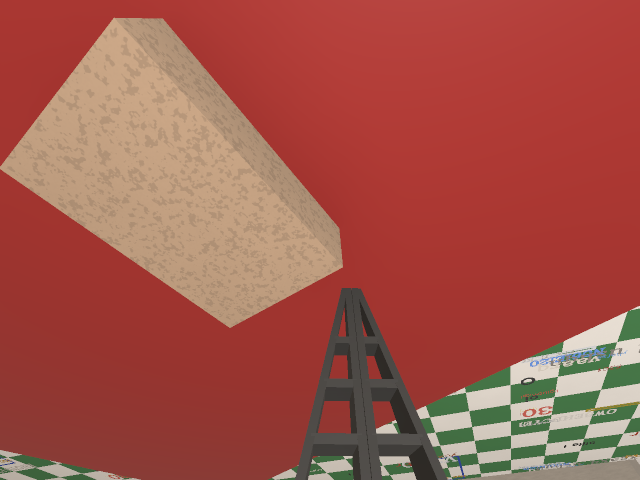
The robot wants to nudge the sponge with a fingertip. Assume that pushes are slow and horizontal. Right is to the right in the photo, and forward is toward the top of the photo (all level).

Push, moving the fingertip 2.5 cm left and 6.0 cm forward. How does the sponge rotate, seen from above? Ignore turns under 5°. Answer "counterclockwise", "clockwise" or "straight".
counterclockwise

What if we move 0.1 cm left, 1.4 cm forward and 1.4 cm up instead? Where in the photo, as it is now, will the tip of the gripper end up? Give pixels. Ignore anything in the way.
(353, 291)
